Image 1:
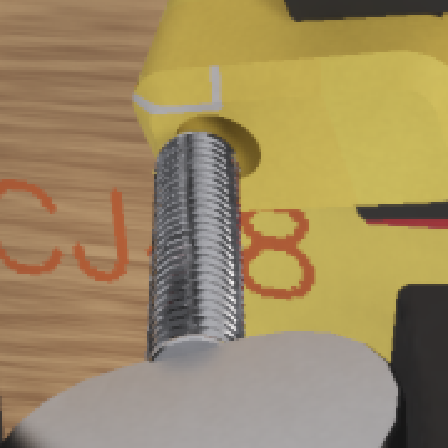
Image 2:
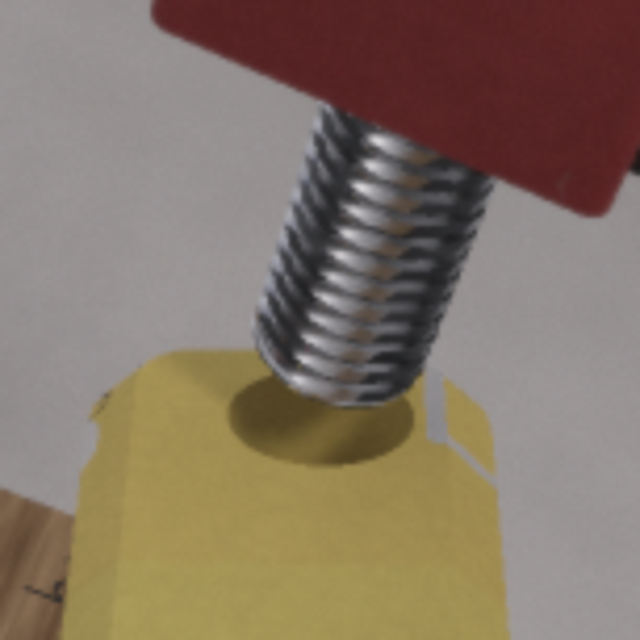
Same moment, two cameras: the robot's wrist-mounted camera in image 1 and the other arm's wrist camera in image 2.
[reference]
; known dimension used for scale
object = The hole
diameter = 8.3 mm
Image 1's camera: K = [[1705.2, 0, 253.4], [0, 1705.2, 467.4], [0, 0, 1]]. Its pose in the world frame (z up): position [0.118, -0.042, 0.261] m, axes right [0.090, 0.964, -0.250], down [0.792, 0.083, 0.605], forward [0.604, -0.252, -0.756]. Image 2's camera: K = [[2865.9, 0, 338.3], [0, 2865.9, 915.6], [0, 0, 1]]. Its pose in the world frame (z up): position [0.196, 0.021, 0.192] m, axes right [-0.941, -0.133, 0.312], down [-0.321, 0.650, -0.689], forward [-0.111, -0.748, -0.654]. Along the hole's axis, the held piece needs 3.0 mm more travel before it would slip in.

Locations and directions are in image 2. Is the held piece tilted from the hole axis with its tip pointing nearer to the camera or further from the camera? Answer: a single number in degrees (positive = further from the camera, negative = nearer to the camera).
18

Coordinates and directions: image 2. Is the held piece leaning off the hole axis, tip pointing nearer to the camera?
no

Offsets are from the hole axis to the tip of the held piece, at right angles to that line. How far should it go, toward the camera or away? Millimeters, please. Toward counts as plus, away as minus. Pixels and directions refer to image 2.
+1 mm

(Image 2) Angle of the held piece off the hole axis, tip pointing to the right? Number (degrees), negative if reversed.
-12
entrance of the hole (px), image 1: (217, 148)
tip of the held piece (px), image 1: (197, 166)
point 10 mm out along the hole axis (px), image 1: (192, 227)
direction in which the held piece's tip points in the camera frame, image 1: [-0.02, -0.63, 0.78]
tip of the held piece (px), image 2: (338, 344)
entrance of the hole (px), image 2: (321, 416)
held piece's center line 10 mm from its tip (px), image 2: (395, 181)
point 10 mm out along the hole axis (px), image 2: (326, 208)
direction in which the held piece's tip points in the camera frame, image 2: [-0.24, 0.50, 0.83]
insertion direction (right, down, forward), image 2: [-0.03, 0.76, 0.65]
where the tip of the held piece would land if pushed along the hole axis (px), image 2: (336, 404)
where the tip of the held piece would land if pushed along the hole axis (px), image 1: (205, 143)

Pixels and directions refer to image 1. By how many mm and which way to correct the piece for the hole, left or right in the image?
1 mm right
